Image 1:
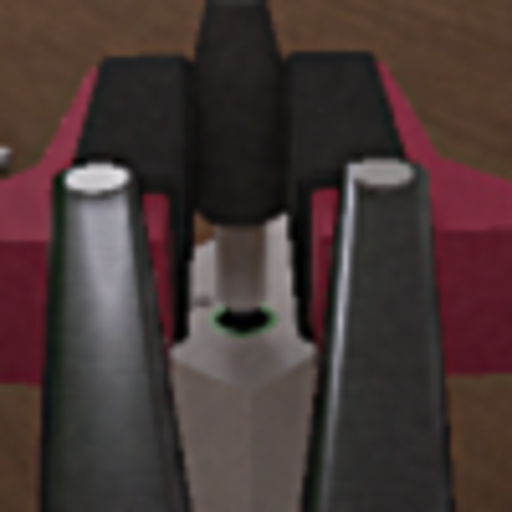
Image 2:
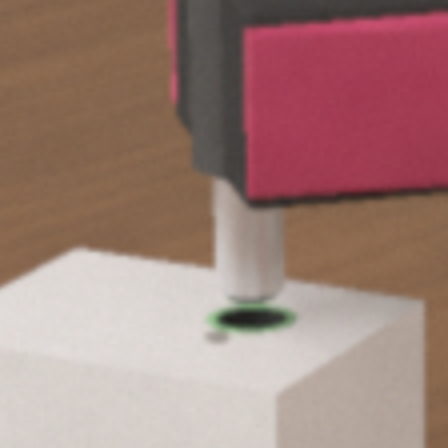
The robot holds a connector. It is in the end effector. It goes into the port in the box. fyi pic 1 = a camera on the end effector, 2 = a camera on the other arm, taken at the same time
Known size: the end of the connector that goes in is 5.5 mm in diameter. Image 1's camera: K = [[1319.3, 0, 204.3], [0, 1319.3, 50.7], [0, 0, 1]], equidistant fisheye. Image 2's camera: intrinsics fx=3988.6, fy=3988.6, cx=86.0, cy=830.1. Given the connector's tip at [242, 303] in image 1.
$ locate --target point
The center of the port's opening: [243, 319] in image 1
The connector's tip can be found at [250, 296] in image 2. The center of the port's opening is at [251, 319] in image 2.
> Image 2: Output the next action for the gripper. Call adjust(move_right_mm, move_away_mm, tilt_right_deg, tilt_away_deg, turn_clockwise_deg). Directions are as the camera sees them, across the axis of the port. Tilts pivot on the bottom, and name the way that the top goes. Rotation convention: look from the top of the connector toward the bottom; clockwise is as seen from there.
adjust(0.0, 0.1, 0, 0, 0)

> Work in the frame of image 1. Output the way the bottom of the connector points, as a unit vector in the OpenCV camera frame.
[0.03, 0.95, 0.32]

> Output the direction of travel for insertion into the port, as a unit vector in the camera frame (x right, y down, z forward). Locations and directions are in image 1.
[0.03, 0.95, 0.32]

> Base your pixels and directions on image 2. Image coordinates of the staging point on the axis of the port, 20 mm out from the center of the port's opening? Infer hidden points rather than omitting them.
[247, 74]

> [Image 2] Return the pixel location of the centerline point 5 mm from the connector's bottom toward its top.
[249, 236]

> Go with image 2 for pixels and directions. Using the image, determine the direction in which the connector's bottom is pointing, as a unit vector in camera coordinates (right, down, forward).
[0.03, 0.90, 0.43]

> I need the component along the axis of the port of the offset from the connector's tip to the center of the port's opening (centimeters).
0.19 cm

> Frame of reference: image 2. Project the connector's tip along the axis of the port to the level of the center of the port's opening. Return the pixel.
[251, 319]

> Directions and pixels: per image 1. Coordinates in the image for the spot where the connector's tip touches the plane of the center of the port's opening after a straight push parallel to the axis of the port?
[242, 318]
